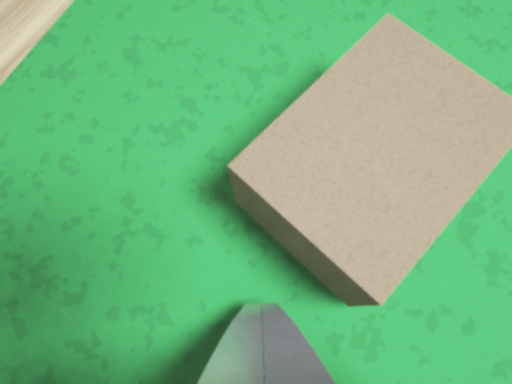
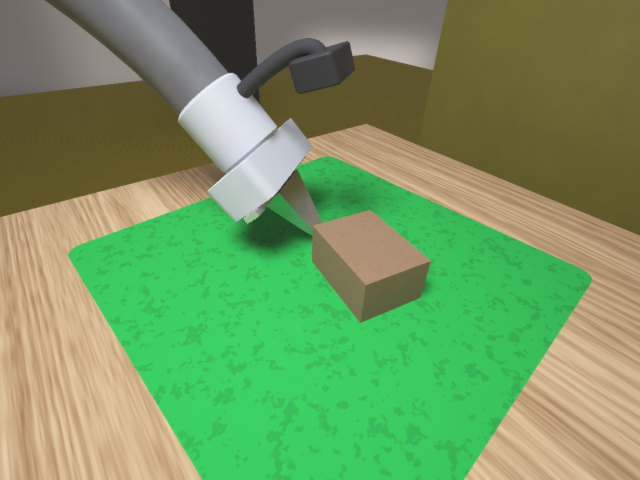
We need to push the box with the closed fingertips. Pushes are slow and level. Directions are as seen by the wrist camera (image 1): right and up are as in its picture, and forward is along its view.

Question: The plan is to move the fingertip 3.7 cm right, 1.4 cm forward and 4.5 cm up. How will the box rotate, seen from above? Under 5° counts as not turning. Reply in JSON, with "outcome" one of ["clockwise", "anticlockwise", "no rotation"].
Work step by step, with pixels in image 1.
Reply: The push goes from [261, 308] to [347, 191].
In image 1, it goes mostly up.
The center of mass is at [367, 163]. Projected to the push's height, it's at [359, 175].
The push's line passes through the center of mass.
Pushing up, through the center of mass, slides it with almost no turn.
Answer: {"outcome": "no rotation"}
